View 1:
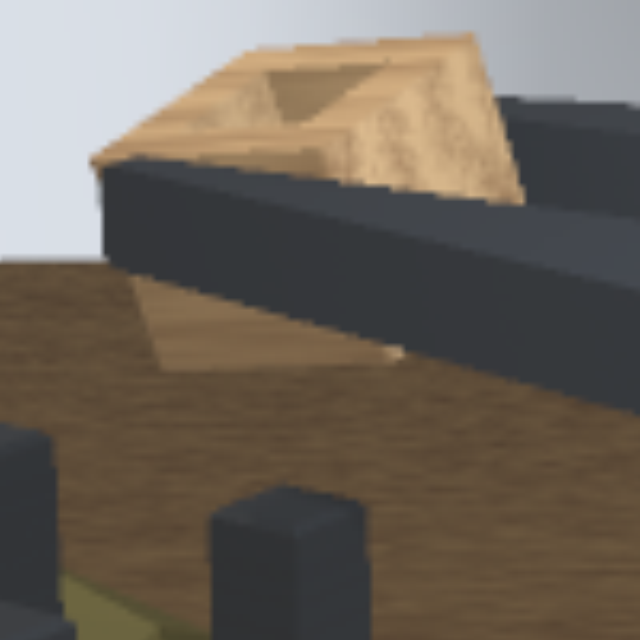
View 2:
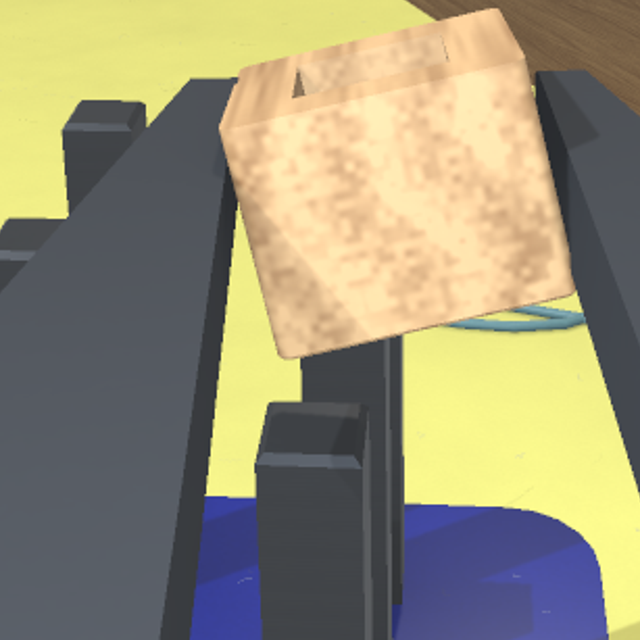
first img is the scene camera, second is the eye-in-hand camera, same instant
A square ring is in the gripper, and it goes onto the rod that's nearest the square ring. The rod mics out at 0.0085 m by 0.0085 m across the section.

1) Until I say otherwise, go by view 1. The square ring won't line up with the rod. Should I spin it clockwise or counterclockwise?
Spin it 5° clockwise.

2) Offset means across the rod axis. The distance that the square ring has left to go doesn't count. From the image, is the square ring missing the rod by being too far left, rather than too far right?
No

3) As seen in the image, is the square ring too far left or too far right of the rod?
Too far right

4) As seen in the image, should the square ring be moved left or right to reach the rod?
Left

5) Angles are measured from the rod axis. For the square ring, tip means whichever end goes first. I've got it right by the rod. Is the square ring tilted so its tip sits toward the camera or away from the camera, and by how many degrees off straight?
Tip away from the camera, 5°

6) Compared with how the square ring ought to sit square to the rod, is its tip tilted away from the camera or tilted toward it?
Away from the camera

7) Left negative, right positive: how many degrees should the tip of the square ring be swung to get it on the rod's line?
-15°

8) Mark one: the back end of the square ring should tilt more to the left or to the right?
right

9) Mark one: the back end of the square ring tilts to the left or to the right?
left

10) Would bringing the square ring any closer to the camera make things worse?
No

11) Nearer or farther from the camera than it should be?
farther
